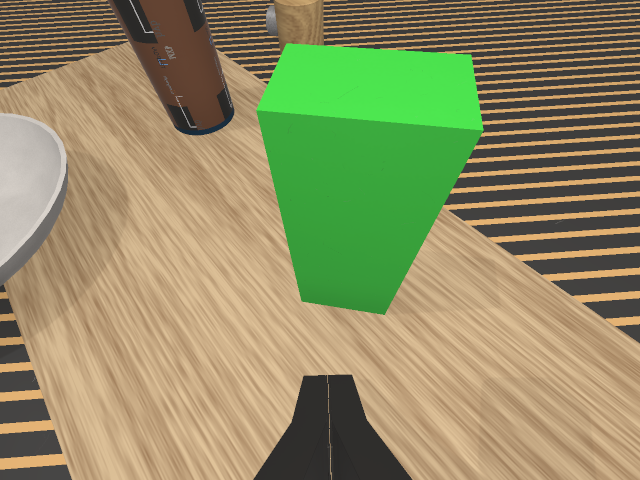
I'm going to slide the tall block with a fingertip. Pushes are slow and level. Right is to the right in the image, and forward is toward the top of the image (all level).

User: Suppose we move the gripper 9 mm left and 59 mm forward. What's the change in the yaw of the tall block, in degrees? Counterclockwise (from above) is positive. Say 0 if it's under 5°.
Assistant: -38
